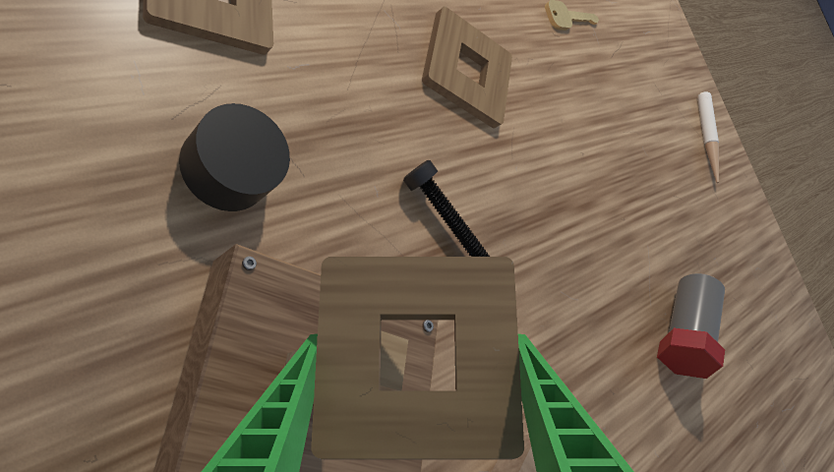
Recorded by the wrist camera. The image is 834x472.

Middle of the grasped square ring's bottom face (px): (417, 356)
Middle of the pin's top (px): (383, 358)
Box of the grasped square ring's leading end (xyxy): [314, 263, 521, 459]
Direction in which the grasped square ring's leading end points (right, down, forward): [0.00, 0.36, 0.93]
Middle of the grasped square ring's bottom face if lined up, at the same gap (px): (414, 349)
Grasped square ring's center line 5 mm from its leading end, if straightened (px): (429, 353)
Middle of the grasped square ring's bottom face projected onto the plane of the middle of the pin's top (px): (386, 364)

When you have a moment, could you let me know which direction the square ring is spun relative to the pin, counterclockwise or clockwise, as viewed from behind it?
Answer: Counterclockwise

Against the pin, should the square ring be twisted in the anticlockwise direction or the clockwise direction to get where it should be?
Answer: clockwise

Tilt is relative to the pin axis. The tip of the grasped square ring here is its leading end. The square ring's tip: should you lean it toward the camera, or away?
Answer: toward

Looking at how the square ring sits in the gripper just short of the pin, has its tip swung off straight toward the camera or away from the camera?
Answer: Its tip has swung 34.2° away from the camera.

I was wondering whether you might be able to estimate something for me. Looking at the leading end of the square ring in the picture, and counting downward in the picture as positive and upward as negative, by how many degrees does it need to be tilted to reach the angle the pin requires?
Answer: -10.8°
